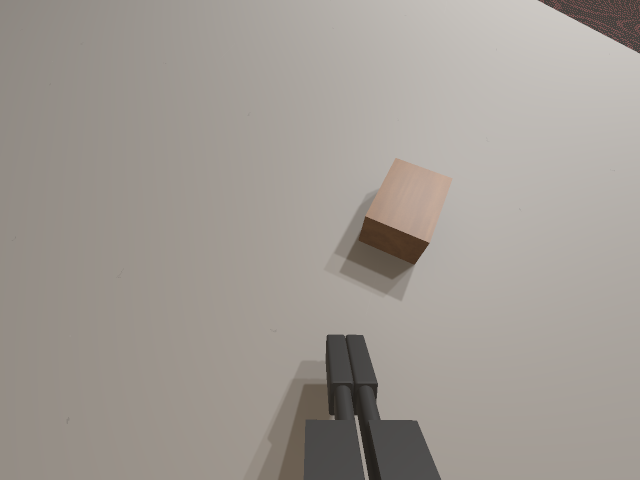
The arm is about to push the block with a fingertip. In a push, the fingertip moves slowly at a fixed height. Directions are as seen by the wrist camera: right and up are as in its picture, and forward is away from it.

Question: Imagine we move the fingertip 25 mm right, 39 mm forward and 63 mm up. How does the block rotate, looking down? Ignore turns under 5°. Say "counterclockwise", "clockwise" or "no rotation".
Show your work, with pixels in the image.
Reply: The push goes from (344, 348) to (377, 228).
In the image, it goes mostly up.
The center of mass is at (404, 209).
The push's line passes left of the center of mass.
Pushing up, left of the center of mass, turns it clockwise.
Answer: clockwise
